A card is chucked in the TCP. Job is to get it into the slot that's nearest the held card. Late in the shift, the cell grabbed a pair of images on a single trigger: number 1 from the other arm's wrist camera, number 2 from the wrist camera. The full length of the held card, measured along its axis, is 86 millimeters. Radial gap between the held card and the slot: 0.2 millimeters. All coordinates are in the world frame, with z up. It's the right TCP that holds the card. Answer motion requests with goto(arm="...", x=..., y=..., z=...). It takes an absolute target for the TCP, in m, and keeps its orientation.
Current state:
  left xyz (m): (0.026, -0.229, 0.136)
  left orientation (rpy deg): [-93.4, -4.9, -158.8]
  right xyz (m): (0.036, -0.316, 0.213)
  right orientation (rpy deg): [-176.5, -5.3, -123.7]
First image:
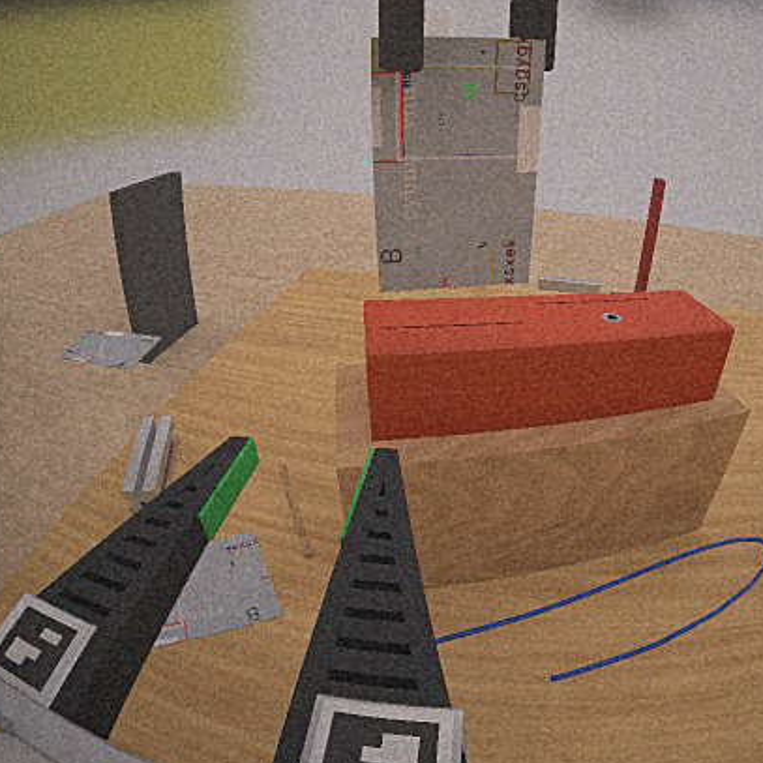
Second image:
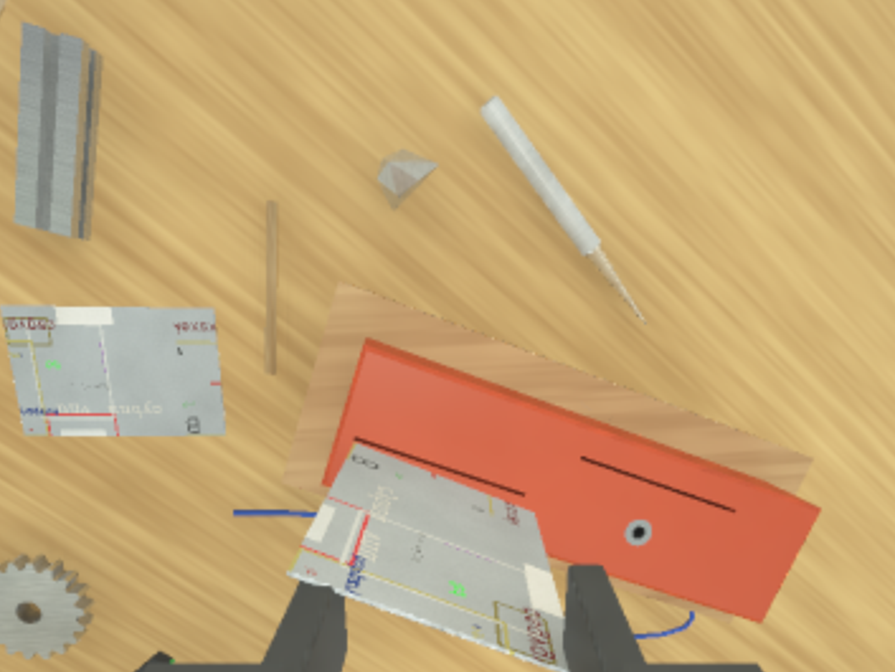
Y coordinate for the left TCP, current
-0.229
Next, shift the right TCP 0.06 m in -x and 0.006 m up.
goto(arm="right", x=-0.024, y=-0.316, z=0.219)
